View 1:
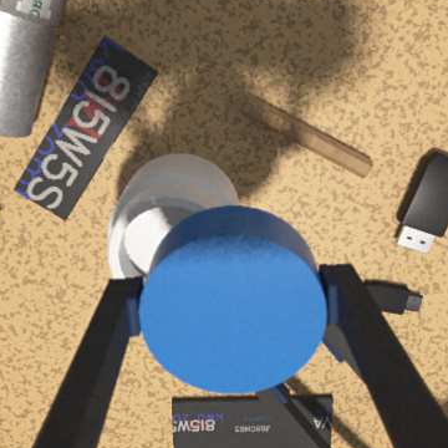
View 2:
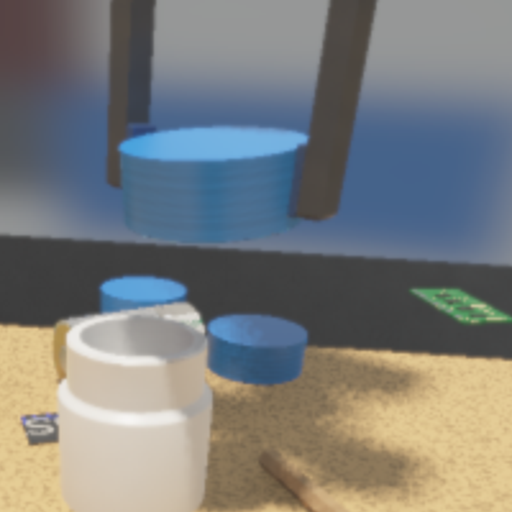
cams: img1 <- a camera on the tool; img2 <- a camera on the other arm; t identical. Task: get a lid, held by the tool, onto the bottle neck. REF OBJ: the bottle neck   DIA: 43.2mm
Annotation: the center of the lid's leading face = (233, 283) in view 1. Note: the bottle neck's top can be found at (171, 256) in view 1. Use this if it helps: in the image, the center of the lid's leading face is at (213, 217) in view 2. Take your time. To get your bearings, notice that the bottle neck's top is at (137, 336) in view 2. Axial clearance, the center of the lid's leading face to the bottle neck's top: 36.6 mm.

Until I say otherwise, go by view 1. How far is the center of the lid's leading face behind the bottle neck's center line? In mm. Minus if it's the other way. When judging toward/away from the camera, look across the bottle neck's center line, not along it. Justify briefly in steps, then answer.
View 1: leading end at (233, 283), bottle neck at (171, 256)
View 2: leading end at (213, 217), bottle neck at (137, 336)
Let g be the gap along the axis, d the offset away from view 1's camera, and s the offset to the right in view 1
s ≈ 19.8 mm
In view 1 it looks 3.7 mm out along the axis: 0.36 g + 0.92 d - 0.12 s = 3.7
In view 2 it looks 31.7 mm out along the axis: 0.94 g - 0.23 d - 0.23 s = 31.7
Solving: g = 36.7 mm, d = -7.7 mm
=> -7.7
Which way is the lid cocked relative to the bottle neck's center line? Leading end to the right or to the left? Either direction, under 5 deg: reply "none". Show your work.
Leading end at (233, 283)
10 mm back along its center line: (233, 301)
If it were straight, that would be at (234, 298)
The difference has a component of 0.6 px to the left
At about 3.77 px/mm, that's 0.6 / 3.77 = 0.2 mm
Its back end leans asin(0.2 / 10) = 1° that way, so its leading end points to the right
=> none
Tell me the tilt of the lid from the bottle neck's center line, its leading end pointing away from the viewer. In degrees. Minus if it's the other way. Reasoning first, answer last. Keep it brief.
Leading end at (233, 283)
10 mm back along its center line: (233, 301)
If it were straight, that would be at (234, 298)
The difference has a component of 3.8 px away from the viewer
At about 3.46 px/mm, that's 3.8 / 3.46 = 1.1 mm
Its back end leans asin(1.1 / 10) = 6° that way, so its leading end points toward the viewer
=> -6
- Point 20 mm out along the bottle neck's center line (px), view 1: (165, 279)
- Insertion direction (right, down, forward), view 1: [-0.04, -0.30, 0.95]
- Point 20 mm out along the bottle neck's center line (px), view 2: (139, 269)
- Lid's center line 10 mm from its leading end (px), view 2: (213, 177)
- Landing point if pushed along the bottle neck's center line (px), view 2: (202, 348)
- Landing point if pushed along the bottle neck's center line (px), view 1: (231, 240)
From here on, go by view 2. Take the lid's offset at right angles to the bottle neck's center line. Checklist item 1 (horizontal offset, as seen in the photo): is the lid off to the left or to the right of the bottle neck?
Right
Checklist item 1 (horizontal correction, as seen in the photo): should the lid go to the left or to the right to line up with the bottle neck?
Left
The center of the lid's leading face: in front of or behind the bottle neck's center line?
In front
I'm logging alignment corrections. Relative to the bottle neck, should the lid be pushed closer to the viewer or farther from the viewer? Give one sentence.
It should be pushed farther from the viewer.
